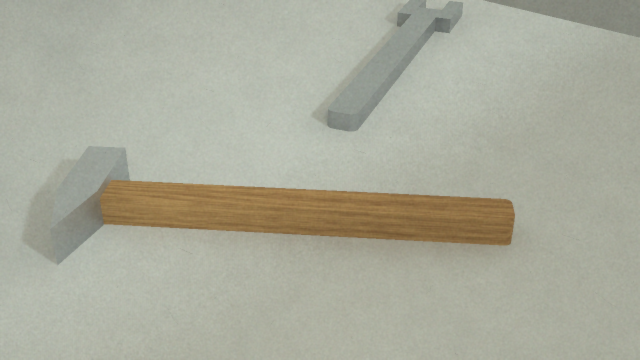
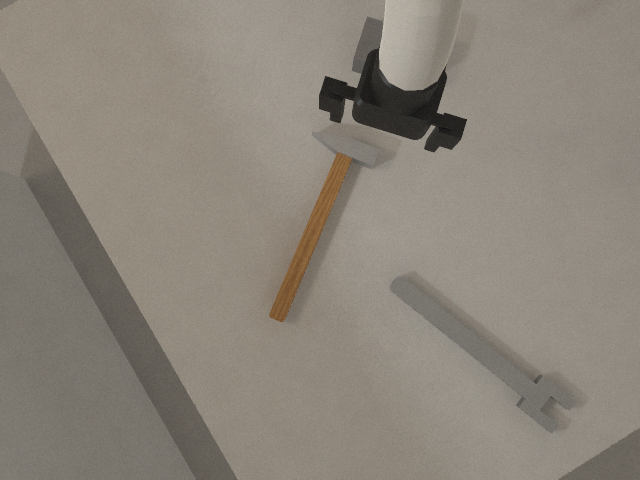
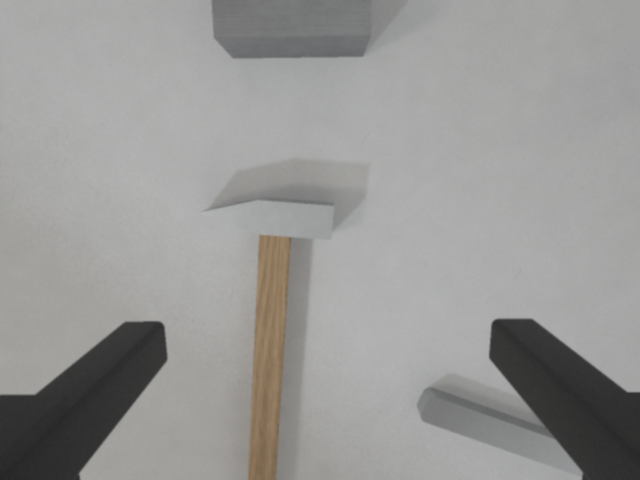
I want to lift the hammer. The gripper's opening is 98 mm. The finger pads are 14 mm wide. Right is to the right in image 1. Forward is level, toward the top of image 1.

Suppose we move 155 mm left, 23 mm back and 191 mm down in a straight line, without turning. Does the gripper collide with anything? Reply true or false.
true
